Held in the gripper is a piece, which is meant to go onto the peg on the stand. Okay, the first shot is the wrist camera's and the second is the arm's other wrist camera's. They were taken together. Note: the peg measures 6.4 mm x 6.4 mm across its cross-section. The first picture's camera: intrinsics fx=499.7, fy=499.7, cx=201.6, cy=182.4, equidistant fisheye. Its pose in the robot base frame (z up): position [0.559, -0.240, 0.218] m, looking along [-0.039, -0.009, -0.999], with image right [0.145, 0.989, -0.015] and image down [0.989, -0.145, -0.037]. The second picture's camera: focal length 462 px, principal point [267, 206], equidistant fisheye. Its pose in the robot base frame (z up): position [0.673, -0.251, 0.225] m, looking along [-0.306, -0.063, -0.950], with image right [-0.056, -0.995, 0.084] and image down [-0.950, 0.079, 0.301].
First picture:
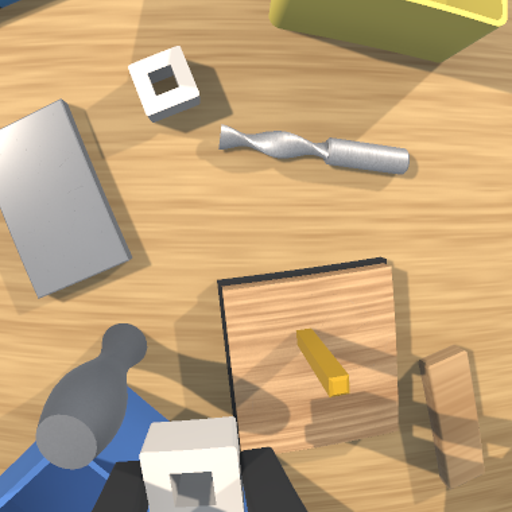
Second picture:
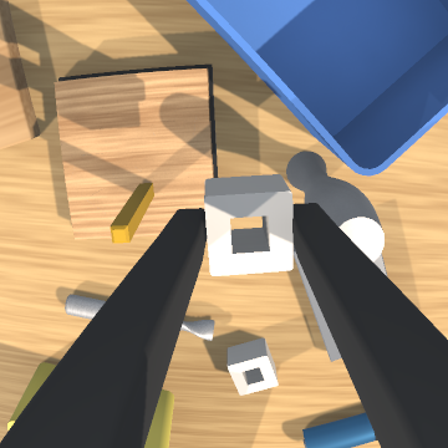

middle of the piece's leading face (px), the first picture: [197, 456]
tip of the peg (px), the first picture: [340, 387]
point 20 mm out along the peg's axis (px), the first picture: [358, 413]
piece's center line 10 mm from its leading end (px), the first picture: [195, 473]
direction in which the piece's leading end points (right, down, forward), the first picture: [0.05, 0.05, 1.00]
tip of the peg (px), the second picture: [119, 235]
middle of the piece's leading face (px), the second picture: [245, 212]
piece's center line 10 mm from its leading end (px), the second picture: [247, 224]
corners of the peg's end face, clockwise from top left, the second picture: [112, 229], [124, 229], [126, 241], [114, 241]
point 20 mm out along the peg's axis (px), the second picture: [105, 259]
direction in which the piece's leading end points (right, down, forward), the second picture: [-0.12, -0.31, 0.94]
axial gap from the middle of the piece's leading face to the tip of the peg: 12.5 mm
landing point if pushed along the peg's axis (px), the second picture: [243, 201]
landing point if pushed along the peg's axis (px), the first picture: [198, 436]

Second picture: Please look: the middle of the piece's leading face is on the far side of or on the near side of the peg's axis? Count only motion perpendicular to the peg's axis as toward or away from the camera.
near side

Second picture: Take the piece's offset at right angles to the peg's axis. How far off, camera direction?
24.6 mm too close to the camera.

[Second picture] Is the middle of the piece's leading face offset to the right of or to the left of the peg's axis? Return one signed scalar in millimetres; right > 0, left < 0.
37.3

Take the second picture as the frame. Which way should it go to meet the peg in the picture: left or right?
Left

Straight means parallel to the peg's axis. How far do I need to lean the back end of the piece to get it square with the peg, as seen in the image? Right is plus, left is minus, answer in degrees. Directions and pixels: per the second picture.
-2°

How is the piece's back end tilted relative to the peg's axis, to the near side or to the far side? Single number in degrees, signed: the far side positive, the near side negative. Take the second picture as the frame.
0

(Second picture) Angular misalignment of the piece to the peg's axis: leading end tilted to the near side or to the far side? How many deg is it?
0°
